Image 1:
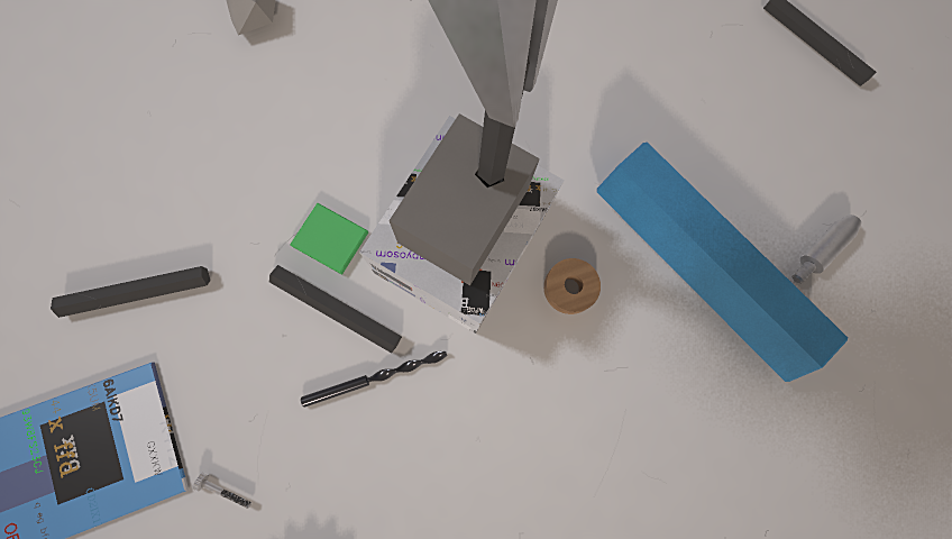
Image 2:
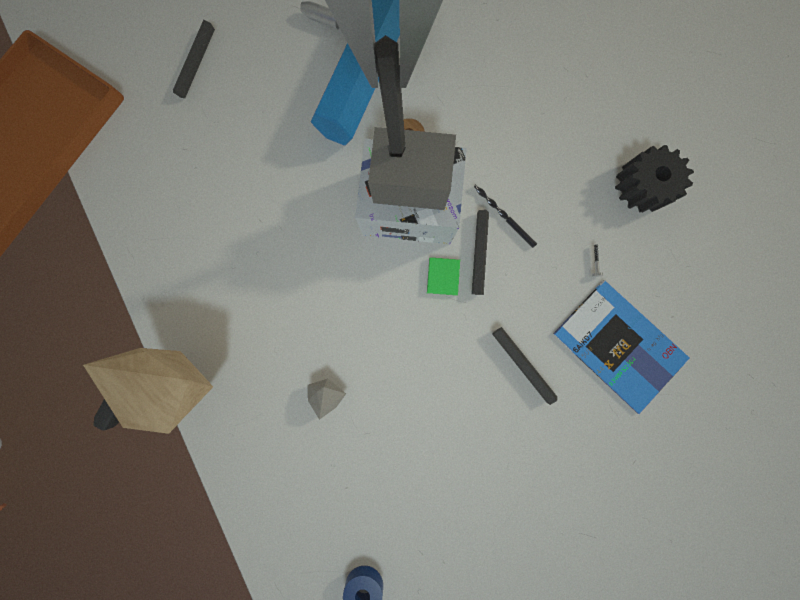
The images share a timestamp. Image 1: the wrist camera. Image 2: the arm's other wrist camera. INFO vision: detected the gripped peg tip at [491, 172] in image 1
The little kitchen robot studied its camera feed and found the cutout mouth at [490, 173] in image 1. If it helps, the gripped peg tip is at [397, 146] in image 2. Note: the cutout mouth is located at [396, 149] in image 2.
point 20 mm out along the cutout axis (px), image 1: [494, 148]
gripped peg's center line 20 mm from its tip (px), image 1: [495, 145]
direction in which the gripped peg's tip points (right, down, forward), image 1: [-0.04, 0.25, 0.97]
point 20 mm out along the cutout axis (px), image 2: [395, 127]
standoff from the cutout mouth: 2 mm
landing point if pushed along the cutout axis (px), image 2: [397, 148]
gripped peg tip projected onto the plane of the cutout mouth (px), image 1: [490, 174]
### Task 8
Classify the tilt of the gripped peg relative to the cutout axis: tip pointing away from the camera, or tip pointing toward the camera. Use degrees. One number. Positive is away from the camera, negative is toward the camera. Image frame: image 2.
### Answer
0.7
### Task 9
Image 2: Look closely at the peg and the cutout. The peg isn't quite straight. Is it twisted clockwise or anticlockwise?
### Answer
anticlockwise
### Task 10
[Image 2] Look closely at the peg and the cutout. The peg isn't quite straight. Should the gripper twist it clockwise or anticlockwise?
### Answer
clockwise
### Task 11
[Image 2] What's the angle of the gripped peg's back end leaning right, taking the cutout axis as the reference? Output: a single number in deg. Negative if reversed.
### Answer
-2.5
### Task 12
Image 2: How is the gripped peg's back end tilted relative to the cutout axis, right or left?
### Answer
left
